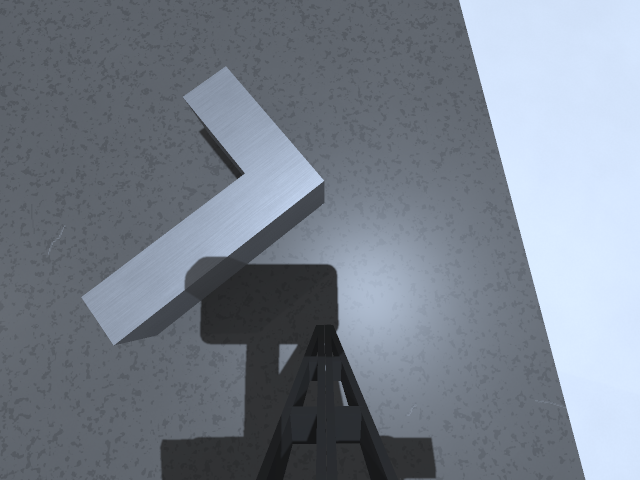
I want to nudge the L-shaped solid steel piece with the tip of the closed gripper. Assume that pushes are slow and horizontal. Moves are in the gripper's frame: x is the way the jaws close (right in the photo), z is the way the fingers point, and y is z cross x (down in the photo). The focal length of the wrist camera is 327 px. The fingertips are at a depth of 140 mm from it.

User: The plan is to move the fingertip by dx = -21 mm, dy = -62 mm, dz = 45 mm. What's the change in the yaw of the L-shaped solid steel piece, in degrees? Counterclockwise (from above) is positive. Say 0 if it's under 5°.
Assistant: 25

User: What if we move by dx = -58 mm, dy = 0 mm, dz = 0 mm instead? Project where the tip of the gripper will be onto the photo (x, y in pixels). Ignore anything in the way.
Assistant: (190, 331)

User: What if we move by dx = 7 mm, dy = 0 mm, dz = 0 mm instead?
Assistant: (340, 329)

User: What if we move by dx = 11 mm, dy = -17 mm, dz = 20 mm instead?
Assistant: (346, 270)

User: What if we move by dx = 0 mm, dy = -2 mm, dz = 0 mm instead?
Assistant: (324, 326)
